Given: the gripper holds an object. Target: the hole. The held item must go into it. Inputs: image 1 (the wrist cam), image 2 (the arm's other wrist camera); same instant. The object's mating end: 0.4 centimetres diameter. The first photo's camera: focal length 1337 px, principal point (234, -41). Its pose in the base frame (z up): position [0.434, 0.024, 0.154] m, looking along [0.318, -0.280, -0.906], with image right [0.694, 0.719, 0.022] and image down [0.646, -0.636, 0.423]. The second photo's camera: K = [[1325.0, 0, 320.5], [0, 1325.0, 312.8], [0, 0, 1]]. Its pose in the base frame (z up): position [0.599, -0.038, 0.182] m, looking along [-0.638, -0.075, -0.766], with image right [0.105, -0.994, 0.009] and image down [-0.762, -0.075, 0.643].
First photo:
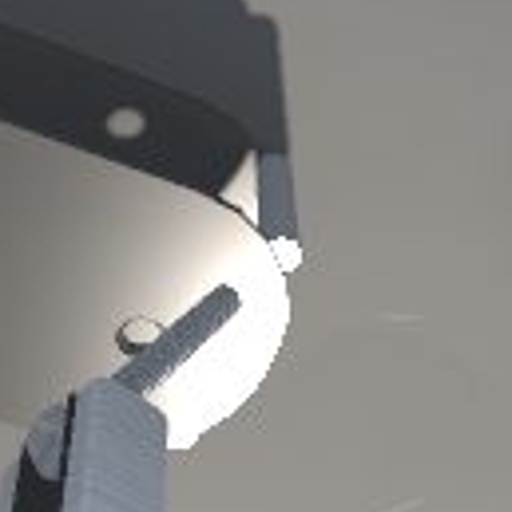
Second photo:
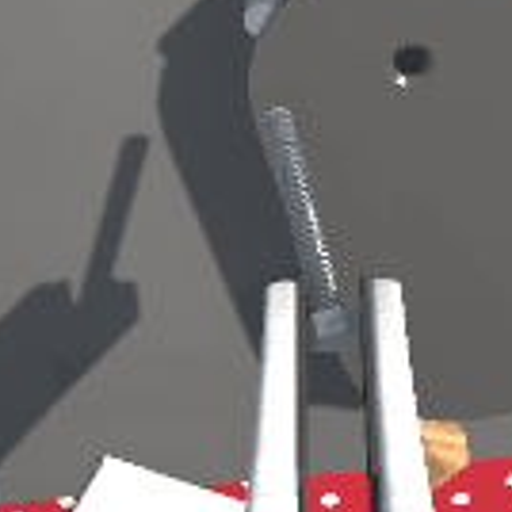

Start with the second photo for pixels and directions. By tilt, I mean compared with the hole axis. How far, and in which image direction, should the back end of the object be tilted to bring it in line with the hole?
12° to the left
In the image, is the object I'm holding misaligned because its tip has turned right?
No
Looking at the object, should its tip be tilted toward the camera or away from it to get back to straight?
away
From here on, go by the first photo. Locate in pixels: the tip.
(228, 299)
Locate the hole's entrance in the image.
(141, 338)
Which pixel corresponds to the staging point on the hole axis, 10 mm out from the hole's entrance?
(138, 395)
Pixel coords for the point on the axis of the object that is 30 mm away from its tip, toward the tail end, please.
(68, 440)
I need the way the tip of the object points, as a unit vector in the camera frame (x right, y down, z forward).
[0.51, -0.24, 0.83]
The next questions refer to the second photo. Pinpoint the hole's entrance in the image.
(410, 65)
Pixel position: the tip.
(276, 114)
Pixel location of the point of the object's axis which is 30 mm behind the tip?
(332, 324)
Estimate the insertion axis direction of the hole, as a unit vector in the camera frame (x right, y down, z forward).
[-0.01, -0.64, 0.77]
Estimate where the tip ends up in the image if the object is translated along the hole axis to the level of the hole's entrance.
(277, 73)
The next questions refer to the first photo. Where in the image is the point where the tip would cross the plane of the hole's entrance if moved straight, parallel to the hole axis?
(226, 242)
